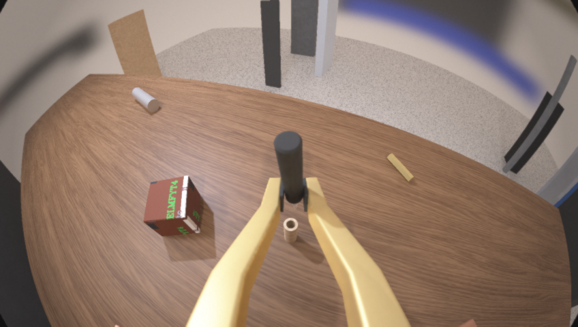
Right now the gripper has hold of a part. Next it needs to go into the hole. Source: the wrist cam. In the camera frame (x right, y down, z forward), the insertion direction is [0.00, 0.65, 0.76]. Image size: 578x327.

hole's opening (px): [290, 224]
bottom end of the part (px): [295, 209]
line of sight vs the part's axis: 17.8°
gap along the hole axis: 9.0 mm
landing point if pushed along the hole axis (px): [295, 214]
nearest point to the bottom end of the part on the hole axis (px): [290, 219]
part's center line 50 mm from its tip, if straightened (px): [298, 166]

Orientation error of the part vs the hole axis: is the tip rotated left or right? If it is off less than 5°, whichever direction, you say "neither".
neither

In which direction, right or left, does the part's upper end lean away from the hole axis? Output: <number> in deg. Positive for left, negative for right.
+3.2

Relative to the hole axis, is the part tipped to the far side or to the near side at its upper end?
near side

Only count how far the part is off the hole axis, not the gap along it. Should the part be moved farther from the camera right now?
No

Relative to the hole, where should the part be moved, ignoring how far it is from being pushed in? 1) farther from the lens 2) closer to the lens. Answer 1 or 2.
2
